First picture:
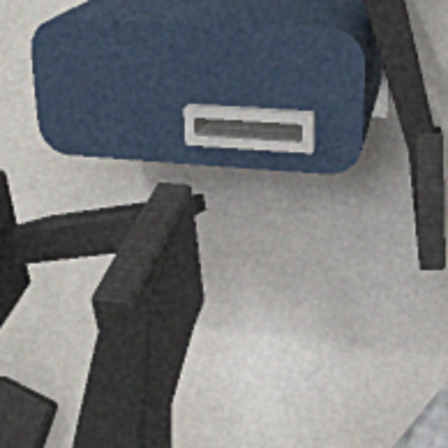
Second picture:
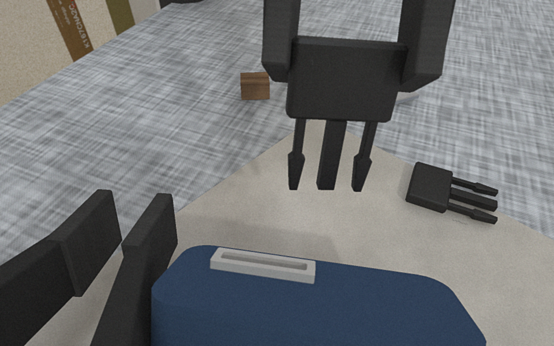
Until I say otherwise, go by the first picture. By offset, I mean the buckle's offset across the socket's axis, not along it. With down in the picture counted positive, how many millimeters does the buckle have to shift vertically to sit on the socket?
-11.0 mm
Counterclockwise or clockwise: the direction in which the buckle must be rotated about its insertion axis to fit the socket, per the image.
clockwise
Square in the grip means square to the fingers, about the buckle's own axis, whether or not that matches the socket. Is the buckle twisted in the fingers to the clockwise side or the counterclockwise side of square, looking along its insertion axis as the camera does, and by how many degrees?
the counterclockwise side, 12 degrees
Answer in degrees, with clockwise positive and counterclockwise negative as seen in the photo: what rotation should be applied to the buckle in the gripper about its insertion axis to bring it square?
+12°
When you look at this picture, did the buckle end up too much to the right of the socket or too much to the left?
left
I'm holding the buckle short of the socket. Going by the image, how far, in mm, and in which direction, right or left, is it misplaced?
16.9 mm, left
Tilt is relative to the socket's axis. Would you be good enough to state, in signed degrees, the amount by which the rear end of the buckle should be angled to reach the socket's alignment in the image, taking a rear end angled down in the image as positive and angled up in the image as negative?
+18°
